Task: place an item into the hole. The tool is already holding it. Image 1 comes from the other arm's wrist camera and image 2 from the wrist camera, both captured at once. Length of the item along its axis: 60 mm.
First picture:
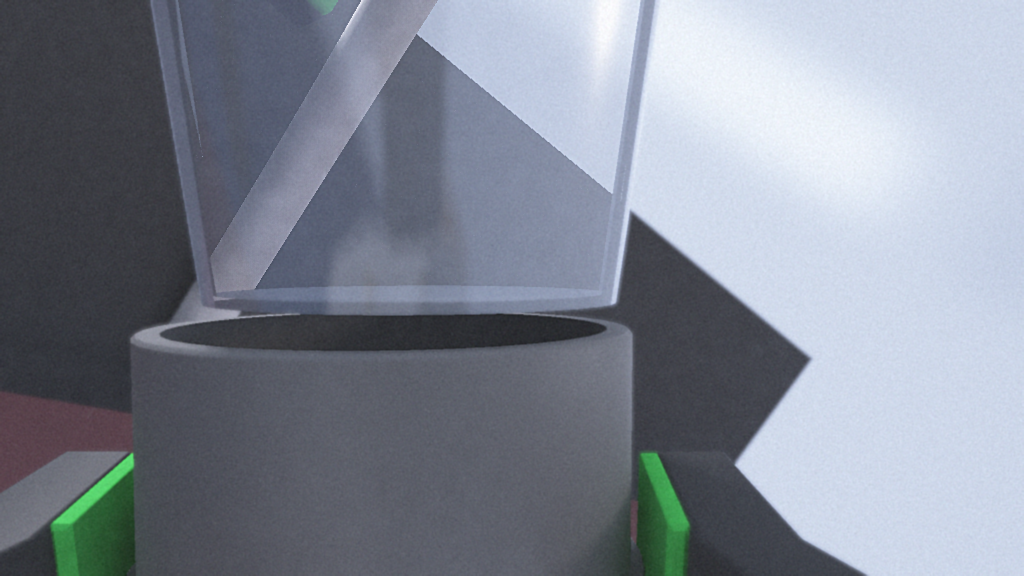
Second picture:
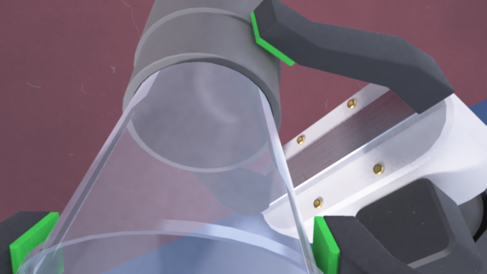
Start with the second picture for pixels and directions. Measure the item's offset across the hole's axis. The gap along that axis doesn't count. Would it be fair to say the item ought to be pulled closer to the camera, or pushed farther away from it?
pushed
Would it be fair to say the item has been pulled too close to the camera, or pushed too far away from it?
pulled
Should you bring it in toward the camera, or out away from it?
Out away from it
